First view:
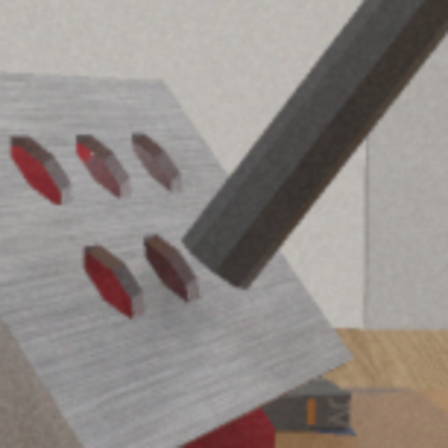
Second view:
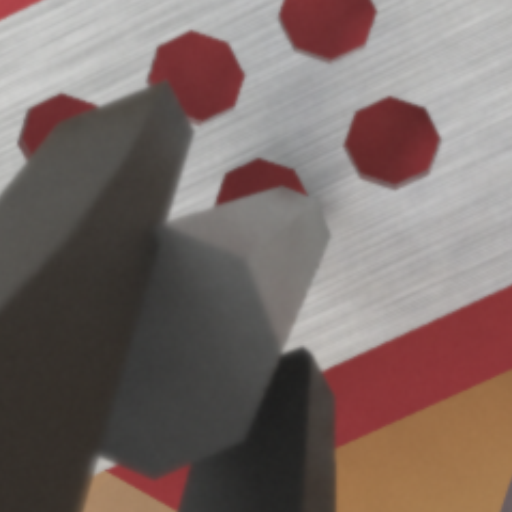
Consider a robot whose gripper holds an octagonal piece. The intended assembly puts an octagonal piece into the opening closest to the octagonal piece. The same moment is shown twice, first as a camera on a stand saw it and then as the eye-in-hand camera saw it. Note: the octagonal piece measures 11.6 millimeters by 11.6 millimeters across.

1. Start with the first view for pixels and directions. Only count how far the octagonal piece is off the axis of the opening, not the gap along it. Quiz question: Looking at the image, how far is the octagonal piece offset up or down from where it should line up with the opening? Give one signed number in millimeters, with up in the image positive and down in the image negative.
-3.6 mm
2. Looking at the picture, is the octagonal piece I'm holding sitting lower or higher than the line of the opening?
lower
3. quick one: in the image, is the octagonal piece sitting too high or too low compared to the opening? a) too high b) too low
b
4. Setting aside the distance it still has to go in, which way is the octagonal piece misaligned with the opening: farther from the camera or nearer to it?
Farther
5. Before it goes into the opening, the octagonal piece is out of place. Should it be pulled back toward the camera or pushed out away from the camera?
Pulled back
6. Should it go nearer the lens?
Yes
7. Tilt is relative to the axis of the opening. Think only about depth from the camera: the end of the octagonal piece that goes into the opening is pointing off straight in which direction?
Toward the camera
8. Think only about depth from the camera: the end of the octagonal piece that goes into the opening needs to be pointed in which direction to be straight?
Away from the camera
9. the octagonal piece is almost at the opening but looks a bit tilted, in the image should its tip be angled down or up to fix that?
its tip should be angled up.
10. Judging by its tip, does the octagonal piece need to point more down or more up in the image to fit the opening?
up
